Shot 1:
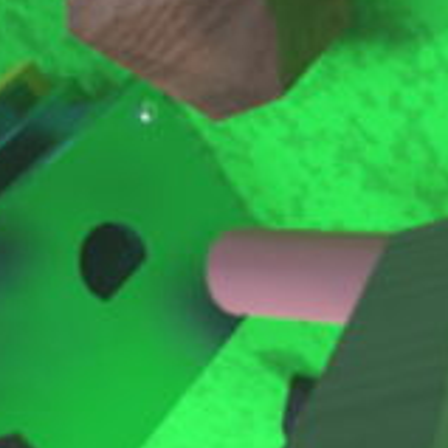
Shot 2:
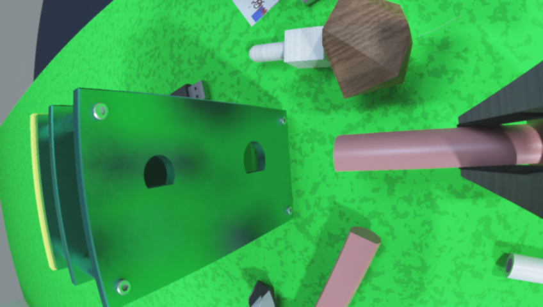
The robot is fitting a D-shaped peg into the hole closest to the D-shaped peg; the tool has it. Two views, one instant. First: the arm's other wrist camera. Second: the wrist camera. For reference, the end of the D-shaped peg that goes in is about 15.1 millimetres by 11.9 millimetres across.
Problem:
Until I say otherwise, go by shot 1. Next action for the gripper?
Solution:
Roll the D-shaped peg 2.6° anticlockwise, as seen from its back end. Then push it straight in.
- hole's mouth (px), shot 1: (114, 262)
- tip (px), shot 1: (241, 270)
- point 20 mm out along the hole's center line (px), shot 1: (185, 266)
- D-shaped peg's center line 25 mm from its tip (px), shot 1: (350, 277)
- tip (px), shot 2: (340, 157)
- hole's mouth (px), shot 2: (255, 160)
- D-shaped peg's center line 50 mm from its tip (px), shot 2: (490, 150)
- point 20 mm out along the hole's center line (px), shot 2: (301, 158)
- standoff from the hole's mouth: 34 mm
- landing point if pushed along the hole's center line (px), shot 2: (255, 160)
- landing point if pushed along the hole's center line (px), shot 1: (114, 262)
